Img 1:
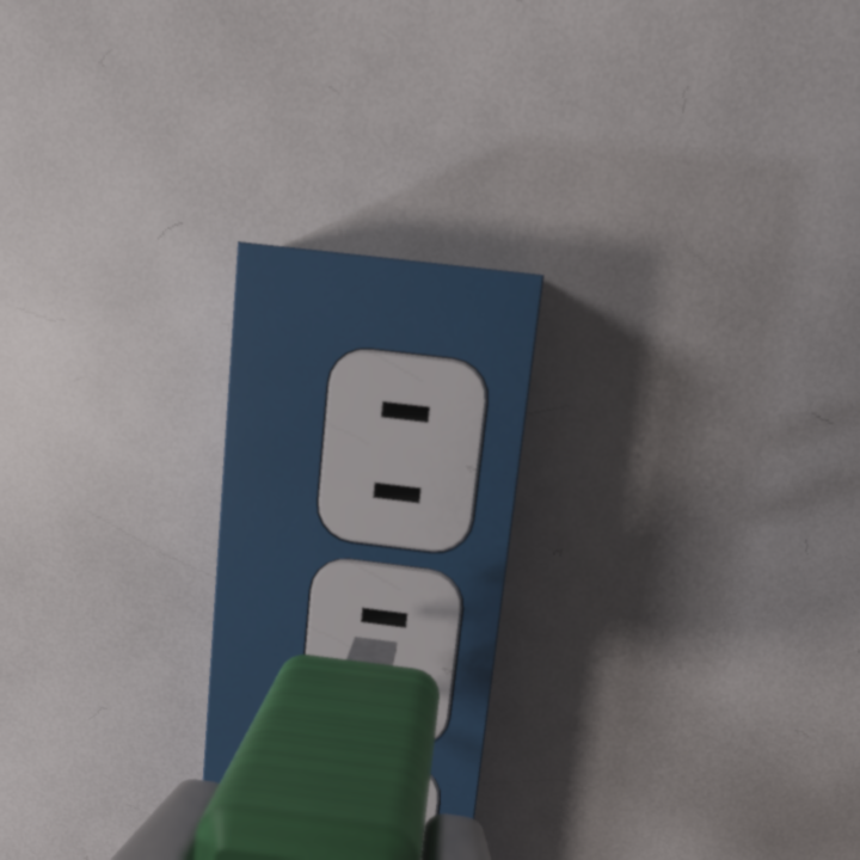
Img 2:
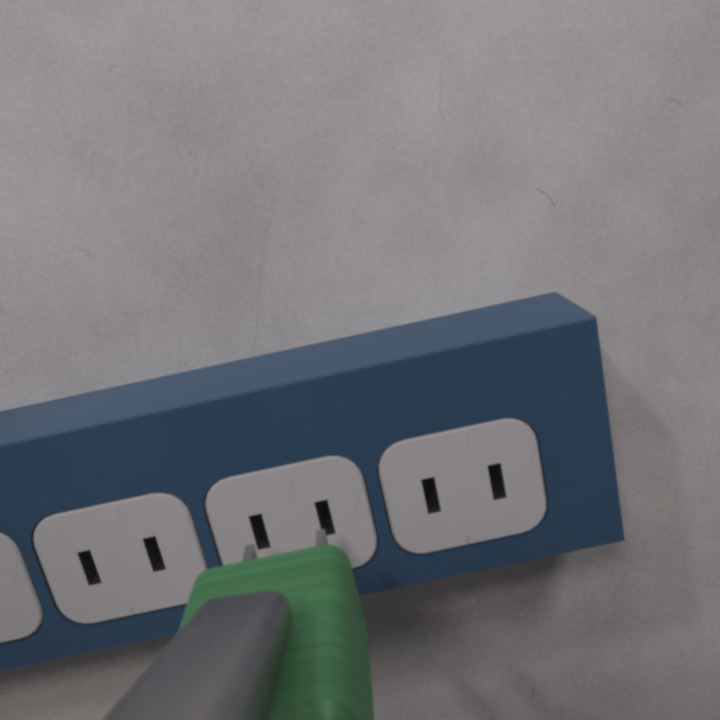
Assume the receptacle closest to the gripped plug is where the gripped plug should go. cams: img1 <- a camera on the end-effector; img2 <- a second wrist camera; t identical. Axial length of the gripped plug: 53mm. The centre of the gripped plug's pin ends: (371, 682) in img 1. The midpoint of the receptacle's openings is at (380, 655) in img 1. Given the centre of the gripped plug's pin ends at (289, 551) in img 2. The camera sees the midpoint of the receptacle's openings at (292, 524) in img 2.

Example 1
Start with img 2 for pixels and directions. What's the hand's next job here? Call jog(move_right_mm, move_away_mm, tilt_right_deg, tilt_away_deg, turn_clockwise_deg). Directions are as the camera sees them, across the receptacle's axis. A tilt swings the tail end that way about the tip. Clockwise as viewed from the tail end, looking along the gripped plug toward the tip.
jog(0.0, 0.0, 0, 0, 0)
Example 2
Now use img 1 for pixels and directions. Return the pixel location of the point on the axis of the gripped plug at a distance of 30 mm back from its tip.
(337, 801)
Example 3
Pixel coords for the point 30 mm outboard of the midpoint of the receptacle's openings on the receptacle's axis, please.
(349, 755)
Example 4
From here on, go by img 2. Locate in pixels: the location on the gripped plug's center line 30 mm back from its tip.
(276, 665)
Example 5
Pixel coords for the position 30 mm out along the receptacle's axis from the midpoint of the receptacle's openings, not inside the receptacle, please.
(281, 621)
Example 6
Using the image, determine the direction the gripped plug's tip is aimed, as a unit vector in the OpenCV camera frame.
[-0.04, -0.28, 0.96]
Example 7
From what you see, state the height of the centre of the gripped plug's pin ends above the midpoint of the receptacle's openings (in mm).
9.8 mm
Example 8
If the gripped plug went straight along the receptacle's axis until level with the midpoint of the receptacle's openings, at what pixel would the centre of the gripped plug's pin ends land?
(292, 524)
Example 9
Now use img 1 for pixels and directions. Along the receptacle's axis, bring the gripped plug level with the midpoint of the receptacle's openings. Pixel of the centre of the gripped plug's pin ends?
(380, 655)
